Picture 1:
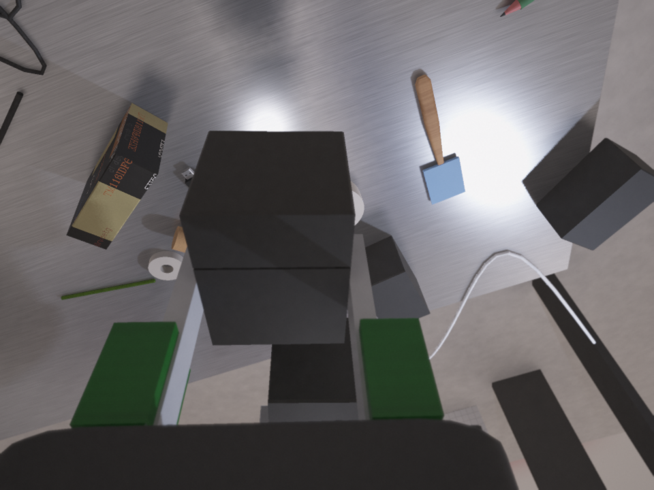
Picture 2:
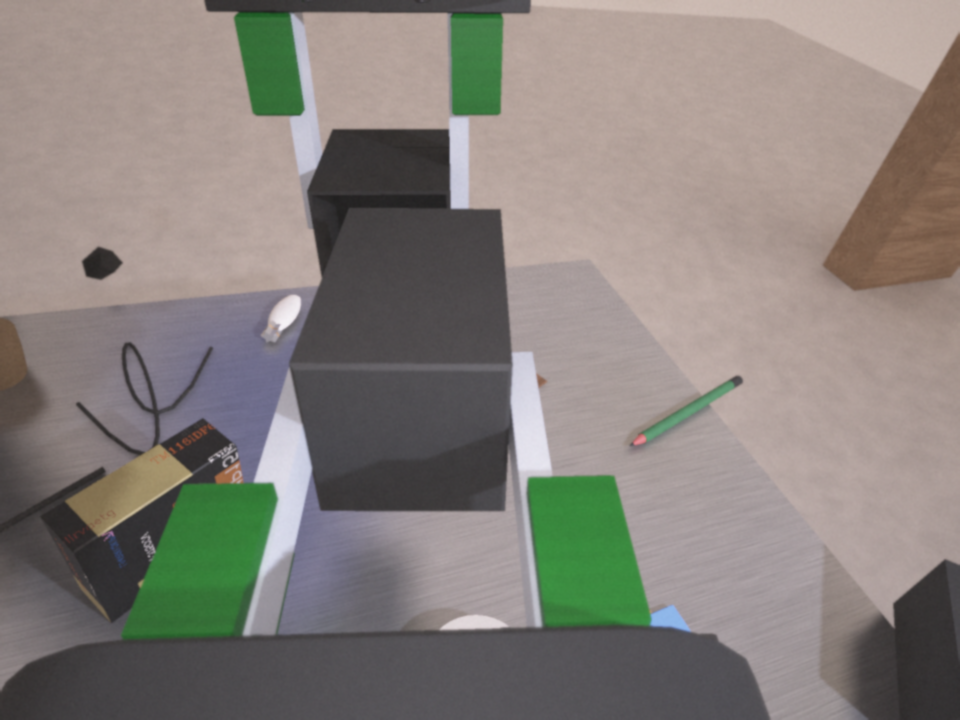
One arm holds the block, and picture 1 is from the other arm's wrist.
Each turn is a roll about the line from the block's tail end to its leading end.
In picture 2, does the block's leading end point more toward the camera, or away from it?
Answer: Away
